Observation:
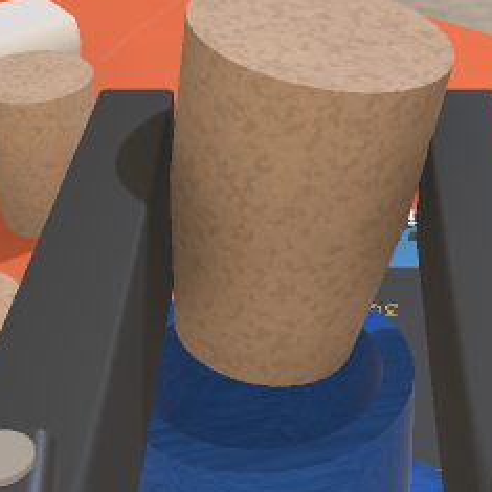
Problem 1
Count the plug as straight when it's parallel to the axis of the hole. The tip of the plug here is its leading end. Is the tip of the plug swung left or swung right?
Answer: It's swung left.

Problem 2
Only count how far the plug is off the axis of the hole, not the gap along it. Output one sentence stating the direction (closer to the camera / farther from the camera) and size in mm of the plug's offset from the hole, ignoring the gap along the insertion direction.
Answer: The plug is 4.1 mm farther from the camera.
